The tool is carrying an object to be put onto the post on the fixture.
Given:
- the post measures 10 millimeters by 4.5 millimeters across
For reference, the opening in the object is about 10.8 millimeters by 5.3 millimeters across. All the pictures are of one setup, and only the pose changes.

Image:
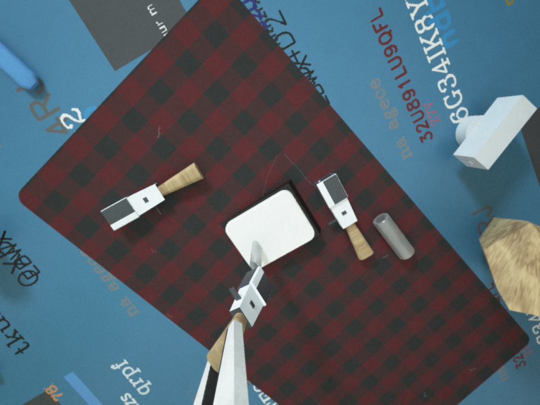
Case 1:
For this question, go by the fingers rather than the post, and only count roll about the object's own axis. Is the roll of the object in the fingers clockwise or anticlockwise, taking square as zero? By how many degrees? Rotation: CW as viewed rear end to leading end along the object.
Clockwise, 28°
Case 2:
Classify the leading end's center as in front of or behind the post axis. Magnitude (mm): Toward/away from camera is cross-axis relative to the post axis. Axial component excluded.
Behind, 3.2 mm
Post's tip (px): (255, 268)
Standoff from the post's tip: 8.4 mm

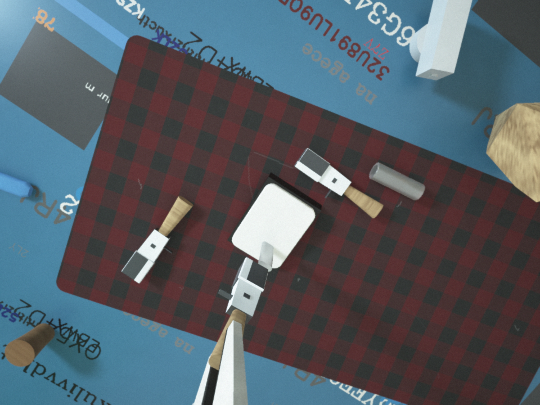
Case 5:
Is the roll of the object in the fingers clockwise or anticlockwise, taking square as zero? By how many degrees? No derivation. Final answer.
0°
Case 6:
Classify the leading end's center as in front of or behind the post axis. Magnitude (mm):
In front, 2.3 mm
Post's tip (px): (265, 266)
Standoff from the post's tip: 11.0 mm

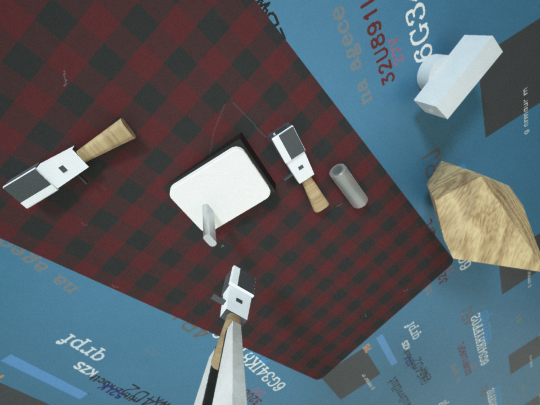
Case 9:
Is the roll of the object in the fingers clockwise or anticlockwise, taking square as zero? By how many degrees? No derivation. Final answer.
Clockwise, 3°
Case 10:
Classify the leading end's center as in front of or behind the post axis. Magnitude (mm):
Behind, 28.3 mm
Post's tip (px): (209, 240)
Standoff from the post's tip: 4.9 mm

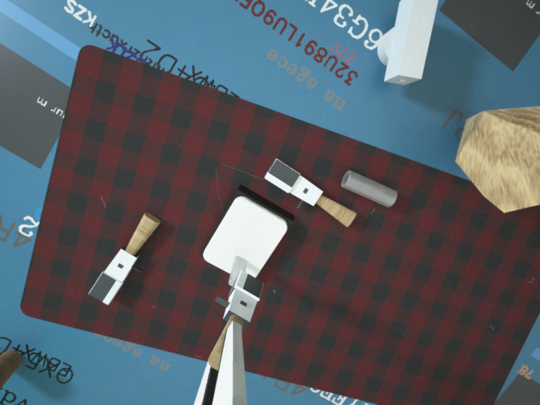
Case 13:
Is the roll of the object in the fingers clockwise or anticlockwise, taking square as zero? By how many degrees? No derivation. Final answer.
0°
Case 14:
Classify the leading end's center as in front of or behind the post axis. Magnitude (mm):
In front, 3.5 mm
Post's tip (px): (235, 284)
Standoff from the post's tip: 1.1 mm

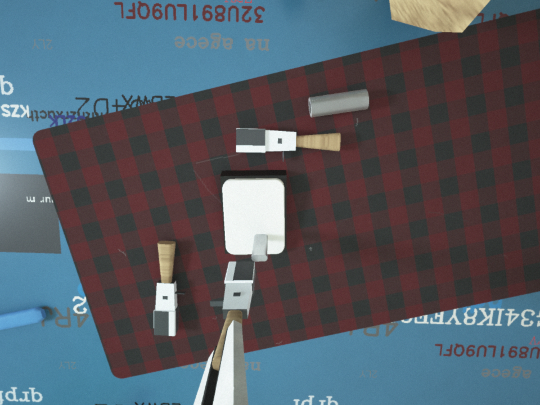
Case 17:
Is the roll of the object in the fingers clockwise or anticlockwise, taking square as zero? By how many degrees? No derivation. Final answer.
Anticlockwise, 32°
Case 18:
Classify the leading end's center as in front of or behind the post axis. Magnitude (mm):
Behind, 7.0 mm
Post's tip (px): (259, 258)
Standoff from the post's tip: 2.7 mm

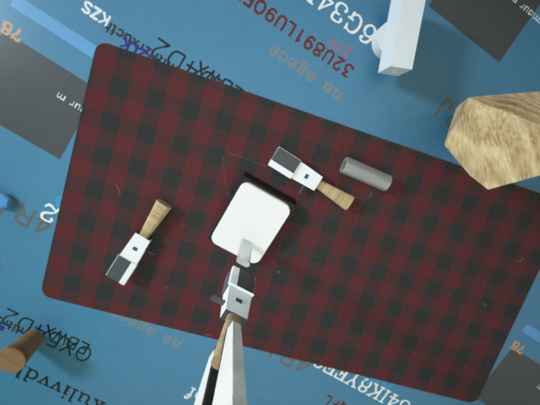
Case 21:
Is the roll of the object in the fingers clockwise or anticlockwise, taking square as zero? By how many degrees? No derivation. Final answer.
0°
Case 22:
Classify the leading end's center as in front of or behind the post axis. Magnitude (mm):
0.0 mm
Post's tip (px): (243, 262)
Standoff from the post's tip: 19.9 mm

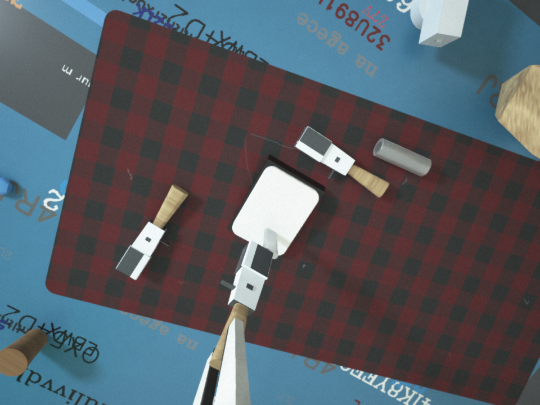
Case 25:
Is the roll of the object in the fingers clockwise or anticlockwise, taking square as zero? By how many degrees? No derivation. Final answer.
Clockwise, 3°
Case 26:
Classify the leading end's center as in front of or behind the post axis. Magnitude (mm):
In front, 3.4 mm
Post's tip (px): (270, 253)
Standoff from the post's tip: 4.4 mm

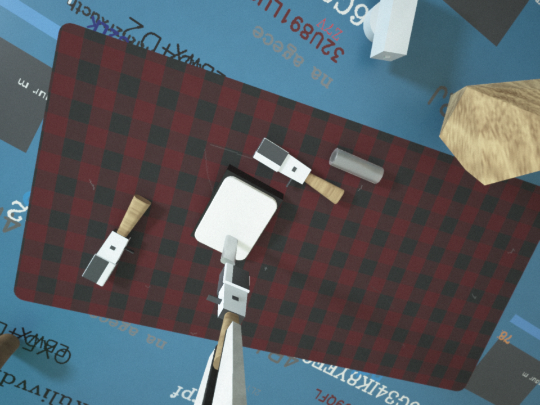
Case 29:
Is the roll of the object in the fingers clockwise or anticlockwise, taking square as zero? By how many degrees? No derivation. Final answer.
Anticlockwise, 2°
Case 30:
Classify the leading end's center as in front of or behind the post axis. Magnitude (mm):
Behind, 1.7 mm
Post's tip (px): (227, 262)
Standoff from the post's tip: 9.5 mm
